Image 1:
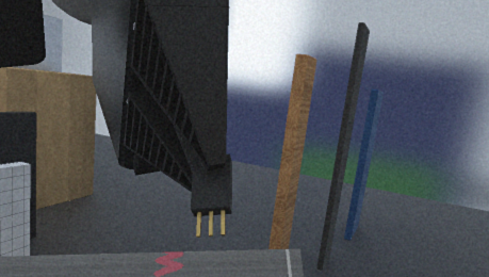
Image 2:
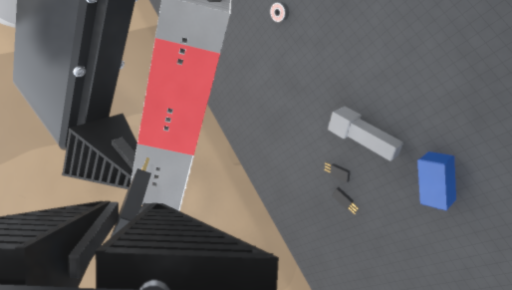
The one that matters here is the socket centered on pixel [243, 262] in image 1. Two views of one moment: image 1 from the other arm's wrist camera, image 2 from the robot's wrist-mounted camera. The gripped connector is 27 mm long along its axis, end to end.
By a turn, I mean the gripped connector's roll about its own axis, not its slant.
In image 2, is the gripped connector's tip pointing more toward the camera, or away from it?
Away
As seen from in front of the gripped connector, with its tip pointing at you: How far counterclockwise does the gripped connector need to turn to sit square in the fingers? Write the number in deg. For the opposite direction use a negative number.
-23
